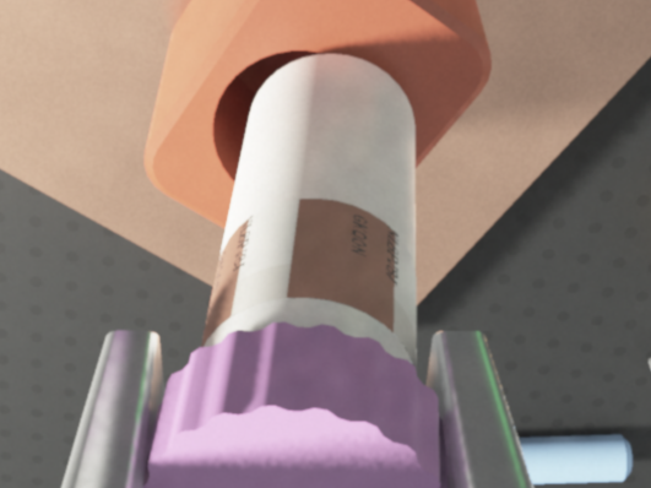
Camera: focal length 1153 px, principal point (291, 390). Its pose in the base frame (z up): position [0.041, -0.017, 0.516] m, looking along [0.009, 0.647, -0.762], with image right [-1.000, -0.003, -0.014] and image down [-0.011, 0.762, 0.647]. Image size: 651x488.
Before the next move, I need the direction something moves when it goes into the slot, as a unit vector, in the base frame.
[0.00, 0.00, -1.00]

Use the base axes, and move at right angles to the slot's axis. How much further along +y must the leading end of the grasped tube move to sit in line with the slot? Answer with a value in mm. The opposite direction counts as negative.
1.5

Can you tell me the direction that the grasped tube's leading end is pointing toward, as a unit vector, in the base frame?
[-0.06, -0.03, -1.00]

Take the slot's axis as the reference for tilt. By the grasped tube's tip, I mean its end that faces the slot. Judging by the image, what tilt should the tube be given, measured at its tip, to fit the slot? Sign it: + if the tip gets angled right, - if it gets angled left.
-4°

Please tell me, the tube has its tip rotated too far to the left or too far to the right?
Too far to the right.

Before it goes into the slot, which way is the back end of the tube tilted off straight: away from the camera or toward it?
The back end is tilted 2° away from the camera.

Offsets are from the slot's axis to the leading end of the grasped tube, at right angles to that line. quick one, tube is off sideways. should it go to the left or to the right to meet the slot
to the left

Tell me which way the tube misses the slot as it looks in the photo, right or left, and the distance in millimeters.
Right, 5.6 millimeters

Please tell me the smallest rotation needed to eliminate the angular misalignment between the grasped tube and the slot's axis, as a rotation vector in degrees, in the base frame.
[2, -4, 0]

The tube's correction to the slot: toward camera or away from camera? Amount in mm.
Away from camera, 1.4 mm.

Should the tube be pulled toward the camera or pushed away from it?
pushed
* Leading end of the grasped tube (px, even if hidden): (331, 128)
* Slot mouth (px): (299, 133)
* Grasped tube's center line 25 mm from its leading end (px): (323, 208)
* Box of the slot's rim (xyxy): [213, 50, 387, 209]
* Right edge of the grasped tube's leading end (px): (406, 130)
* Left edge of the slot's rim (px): (212, 134)
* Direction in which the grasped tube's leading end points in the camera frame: [0.08, -0.67, 0.74]
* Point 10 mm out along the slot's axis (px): (299, 161)
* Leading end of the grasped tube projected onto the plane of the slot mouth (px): (331, 126)
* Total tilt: 4 degrees
